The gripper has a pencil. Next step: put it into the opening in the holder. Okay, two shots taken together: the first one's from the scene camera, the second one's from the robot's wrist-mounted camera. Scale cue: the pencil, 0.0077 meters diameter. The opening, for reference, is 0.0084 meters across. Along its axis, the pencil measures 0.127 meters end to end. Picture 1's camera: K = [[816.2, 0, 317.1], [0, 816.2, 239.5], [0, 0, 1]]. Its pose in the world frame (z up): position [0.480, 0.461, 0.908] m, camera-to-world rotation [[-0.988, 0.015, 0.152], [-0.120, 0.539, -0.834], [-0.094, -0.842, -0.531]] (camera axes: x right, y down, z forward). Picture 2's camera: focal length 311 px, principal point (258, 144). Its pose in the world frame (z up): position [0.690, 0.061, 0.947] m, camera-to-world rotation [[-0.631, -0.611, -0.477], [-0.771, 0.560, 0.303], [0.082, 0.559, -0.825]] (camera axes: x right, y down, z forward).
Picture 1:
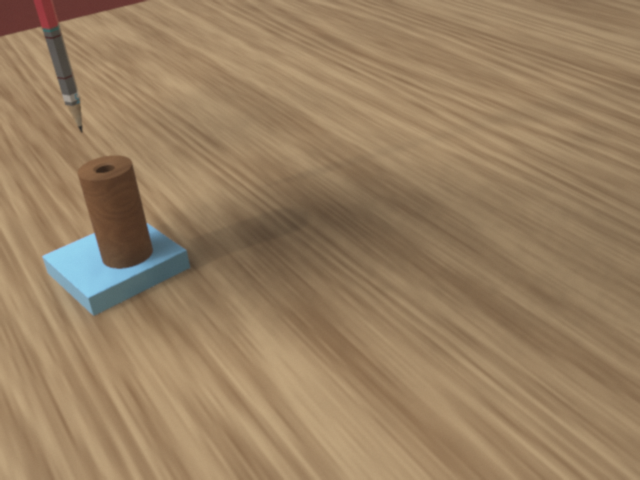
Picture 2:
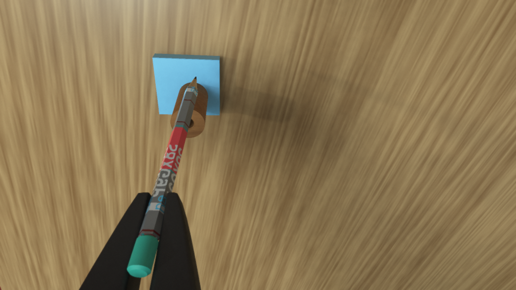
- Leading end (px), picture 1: (81, 132)
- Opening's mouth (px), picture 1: (104, 167)
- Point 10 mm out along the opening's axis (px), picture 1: (99, 147)
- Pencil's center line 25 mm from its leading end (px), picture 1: (68, 85)
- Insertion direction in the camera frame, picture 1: [0.09, 0.84, 0.53]
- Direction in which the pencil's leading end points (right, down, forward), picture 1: [0.06, 0.75, 0.66]
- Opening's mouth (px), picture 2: (187, 123)
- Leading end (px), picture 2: (195, 77)
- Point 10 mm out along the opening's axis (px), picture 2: (186, 131)
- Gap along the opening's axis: 4 mm
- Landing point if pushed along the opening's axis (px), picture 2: (196, 74)
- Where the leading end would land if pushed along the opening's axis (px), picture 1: (83, 139)
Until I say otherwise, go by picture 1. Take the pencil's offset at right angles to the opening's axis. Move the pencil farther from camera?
No
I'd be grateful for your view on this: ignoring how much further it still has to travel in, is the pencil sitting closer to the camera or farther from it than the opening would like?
farther
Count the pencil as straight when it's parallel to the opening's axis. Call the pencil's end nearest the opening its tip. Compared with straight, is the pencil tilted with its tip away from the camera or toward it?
It's tilted with its tip away from the camera.
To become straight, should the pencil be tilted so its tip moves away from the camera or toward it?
It should be tilted so its tip moves toward the camera.
